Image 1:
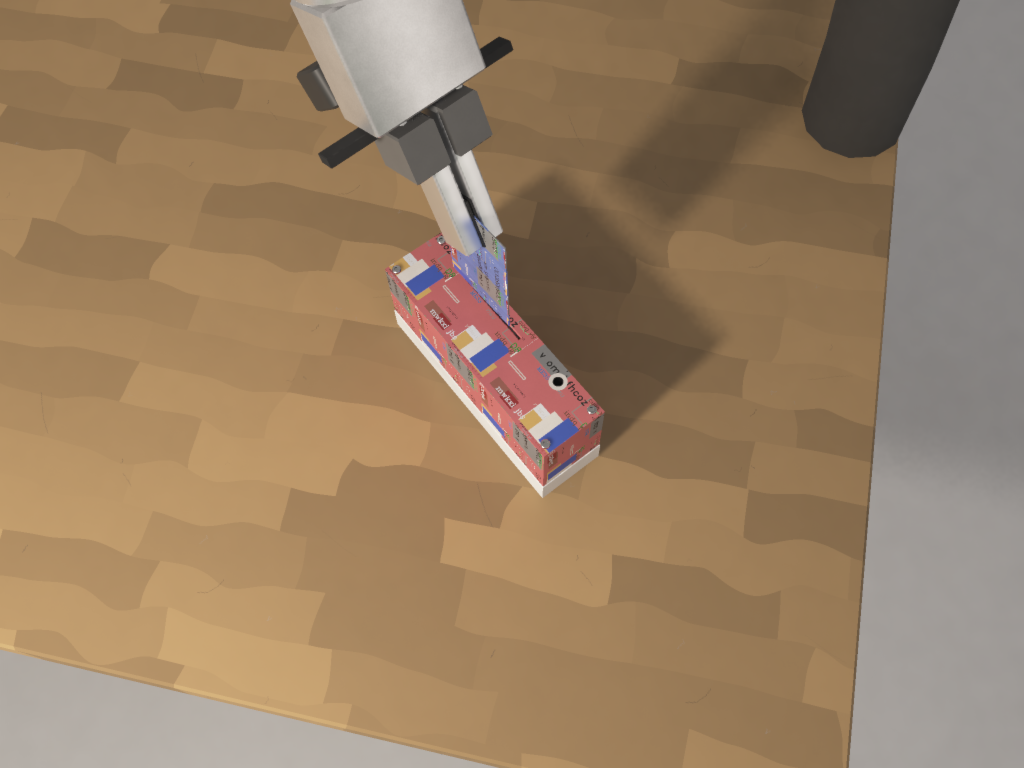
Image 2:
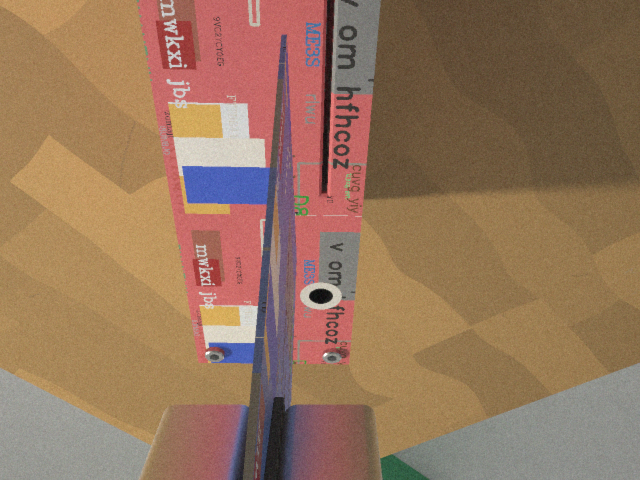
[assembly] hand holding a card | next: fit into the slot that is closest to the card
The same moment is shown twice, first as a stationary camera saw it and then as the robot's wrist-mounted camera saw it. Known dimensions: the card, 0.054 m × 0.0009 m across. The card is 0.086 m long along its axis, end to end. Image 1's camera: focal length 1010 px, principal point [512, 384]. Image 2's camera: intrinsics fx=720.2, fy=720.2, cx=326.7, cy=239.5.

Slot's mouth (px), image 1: [493, 308]
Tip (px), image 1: [481, 295]
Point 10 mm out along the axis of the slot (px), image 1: [492, 300]
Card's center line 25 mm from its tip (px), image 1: [479, 274]
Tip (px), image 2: [290, 162]
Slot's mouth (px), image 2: [327, 100]
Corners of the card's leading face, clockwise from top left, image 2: [281, 41], [287, 41], [296, 255], [292, 255]
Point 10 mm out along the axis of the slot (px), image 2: [328, 128]
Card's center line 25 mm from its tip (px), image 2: [284, 259]
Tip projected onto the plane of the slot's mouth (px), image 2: [293, 94]
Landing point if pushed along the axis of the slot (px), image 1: [482, 313]
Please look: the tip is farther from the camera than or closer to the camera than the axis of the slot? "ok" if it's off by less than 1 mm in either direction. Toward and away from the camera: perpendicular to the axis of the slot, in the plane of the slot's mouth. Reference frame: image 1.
Closer
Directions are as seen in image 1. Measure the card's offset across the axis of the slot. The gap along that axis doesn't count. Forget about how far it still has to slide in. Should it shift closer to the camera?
No
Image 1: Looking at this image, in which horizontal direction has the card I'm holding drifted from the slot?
To the left.
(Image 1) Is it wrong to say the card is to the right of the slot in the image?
Yes
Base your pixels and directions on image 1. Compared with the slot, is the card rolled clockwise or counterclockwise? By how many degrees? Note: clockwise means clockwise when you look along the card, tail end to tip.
2 degrees counterclockwise
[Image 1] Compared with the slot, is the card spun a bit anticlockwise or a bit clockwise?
anticlockwise
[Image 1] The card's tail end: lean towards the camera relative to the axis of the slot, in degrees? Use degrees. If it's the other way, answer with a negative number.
0
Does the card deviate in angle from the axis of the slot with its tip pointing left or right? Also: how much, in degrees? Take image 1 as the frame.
0 degrees
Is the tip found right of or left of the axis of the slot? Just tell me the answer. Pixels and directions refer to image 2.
Left
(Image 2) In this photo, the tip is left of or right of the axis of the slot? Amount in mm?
7.3 mm left
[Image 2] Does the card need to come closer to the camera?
No.
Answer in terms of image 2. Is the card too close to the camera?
Yes.
